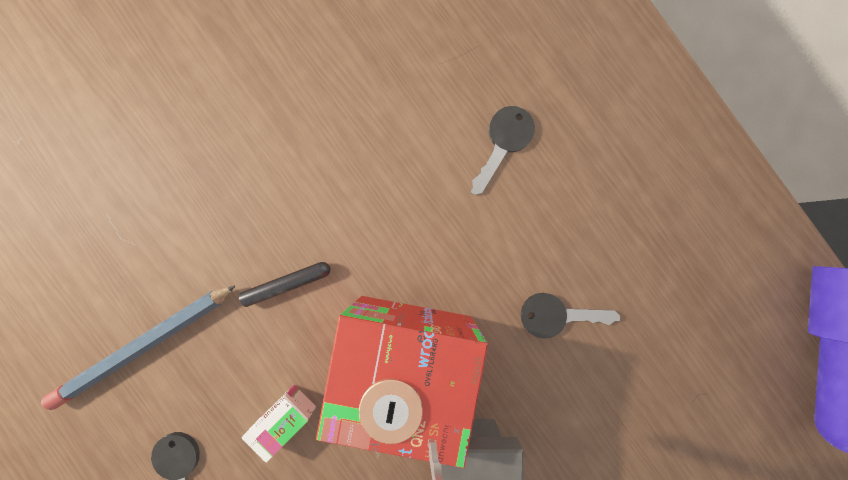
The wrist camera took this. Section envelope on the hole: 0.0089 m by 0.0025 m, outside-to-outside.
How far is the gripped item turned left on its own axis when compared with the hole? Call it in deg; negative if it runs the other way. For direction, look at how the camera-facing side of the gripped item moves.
10.7

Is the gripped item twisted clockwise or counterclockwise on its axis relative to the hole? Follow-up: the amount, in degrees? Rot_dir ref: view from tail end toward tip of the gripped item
Counterclockwise, 10.7 deg

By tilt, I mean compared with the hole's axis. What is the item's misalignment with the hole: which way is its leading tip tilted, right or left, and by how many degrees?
Left, 5.0 degrees

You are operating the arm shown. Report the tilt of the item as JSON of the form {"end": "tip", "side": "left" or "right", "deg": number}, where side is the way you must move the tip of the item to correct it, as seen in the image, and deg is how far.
{"end": "tip", "side": "right", "deg": 5.0}
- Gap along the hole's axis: 12.9 mm
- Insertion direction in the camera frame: [0.00, 0.00, 1.00]
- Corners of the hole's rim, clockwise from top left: [389, 401], [395, 402], [391, 424], [385, 422]
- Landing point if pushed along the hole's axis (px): [430, 422]
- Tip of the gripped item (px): [431, 442]
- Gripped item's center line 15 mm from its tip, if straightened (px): [432, 472]

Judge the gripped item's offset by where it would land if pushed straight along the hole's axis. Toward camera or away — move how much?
2.8 mm toward the camera.

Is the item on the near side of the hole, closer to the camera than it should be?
No
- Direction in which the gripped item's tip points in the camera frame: [-0.09, -0.01, 1.00]
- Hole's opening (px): [390, 412]
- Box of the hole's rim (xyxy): [385, 401, 395, 424]
